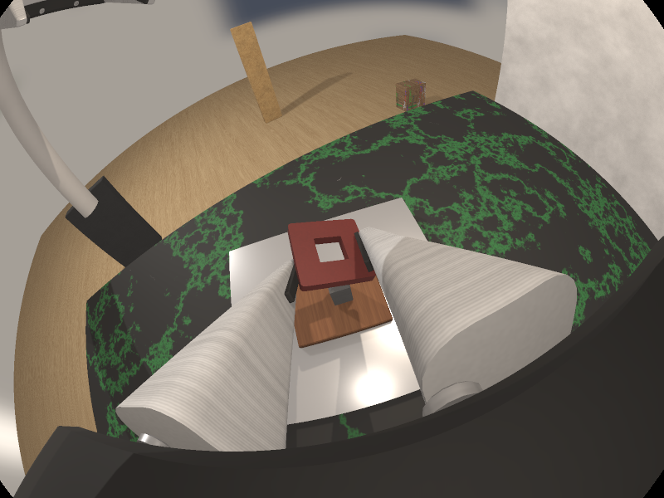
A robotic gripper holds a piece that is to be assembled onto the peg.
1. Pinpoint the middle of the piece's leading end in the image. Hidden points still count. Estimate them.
(329, 254)
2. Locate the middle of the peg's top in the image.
(336, 279)
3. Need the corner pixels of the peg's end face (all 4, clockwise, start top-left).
(328, 275), (341, 271), (345, 283), (331, 287)
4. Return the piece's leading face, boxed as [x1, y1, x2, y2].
[287, 224, 374, 292]
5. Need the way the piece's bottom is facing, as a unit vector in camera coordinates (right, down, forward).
[-0.17, 0.60, 0.78]
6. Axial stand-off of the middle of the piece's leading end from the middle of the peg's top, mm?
30.0 mm
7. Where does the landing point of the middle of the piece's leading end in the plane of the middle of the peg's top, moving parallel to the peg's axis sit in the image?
(338, 283)
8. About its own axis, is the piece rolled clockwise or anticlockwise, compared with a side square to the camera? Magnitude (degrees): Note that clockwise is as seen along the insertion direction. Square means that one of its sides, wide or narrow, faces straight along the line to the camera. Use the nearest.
28° anticlockwise
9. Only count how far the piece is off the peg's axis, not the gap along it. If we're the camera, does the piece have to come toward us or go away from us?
away from us
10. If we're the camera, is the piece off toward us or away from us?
toward us
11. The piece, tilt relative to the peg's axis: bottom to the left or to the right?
Left
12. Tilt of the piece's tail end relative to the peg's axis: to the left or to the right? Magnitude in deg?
20° right
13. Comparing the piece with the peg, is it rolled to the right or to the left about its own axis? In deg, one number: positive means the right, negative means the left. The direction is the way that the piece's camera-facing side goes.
1
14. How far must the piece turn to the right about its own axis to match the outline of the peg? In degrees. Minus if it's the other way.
-1
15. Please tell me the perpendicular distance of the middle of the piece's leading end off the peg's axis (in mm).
2.5
